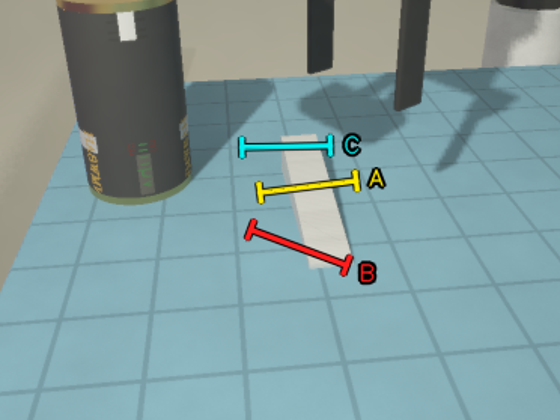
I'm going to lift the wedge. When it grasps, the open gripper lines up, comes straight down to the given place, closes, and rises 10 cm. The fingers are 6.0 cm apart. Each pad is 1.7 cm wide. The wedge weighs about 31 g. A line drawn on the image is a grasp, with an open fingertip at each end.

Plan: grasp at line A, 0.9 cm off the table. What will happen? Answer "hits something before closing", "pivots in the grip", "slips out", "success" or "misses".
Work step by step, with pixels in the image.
Open fingertips: (260, 192) and (356, 180)
Way in: clear.
The fingers overlap it by 1.0 cm from their tips.
Width at the pads: 2.3 cm
Once gripped, the pads press on it about 5° from head-on.
Weight: about 31 g
Center of mass: (308, 187), 0.0 cm horizontally from the middle of where it's gripped
The pads can hold that.
Answer: success
